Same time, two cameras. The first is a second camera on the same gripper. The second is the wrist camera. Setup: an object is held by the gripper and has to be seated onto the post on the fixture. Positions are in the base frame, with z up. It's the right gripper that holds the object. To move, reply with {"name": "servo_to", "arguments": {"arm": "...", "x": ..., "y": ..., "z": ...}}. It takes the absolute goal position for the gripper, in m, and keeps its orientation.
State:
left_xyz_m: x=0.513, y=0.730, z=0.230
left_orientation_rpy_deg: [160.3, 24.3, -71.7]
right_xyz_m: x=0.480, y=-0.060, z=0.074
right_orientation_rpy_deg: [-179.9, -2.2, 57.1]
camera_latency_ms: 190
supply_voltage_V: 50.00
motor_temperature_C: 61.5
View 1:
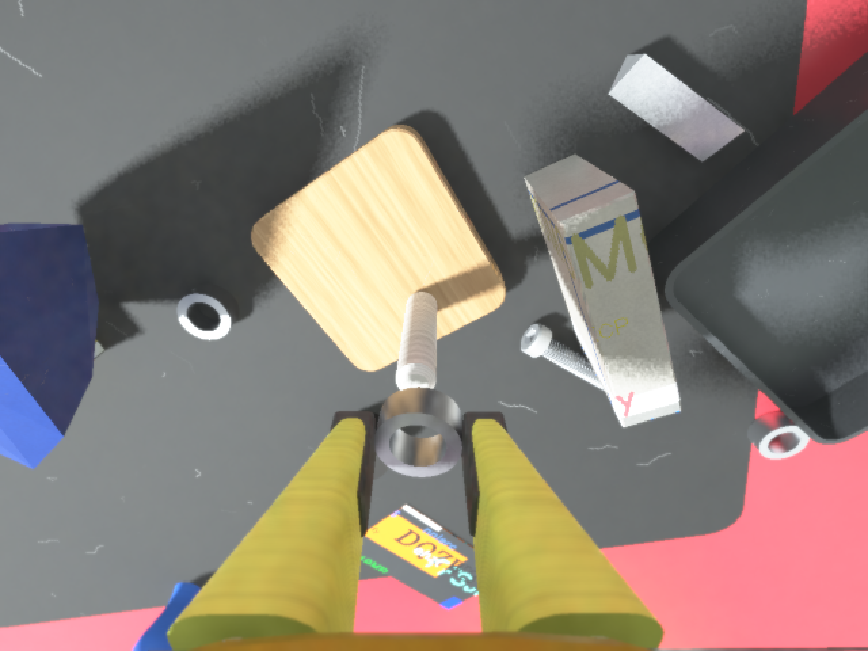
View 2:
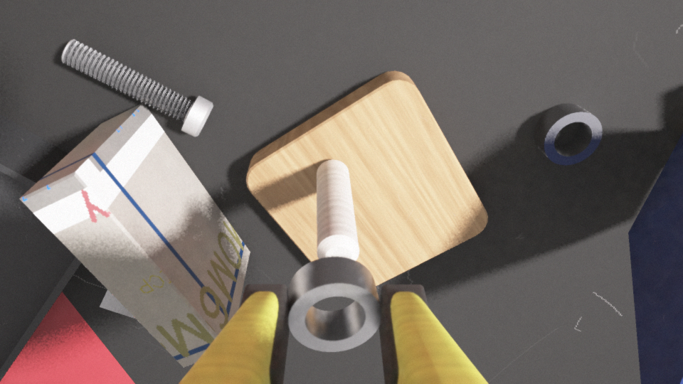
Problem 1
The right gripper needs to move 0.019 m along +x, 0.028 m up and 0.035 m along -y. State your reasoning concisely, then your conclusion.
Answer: Now at x=0.480, y=-0.060, z=0.074
Move by x=0.019, y=-0.035, z=0.028
x: 0.480 + 0.019 = 0.499
y: -0.060 - 0.035 = -0.095
z: 0.074 + 0.028 = 0.102
Answer: {"name": "servo_to", "arguments": {"arm": "right", "x": 0.499, "y": -0.095, "z": 0.102}}
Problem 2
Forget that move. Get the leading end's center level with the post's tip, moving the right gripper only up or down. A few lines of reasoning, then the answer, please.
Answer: Now at x=0.480, y=-0.060, z=0.074
Move by x=0.000, y=0.000, z=-0.012
x: 0.480 + 0.000 = 0.480
y: -0.060 + 0.000 = -0.060
z: 0.074 - 0.012 = 0.062
Answer: {"name": "servo_to", "arguments": {"arm": "right", "x": 0.480, "y": -0.060, "z": 0.062}}
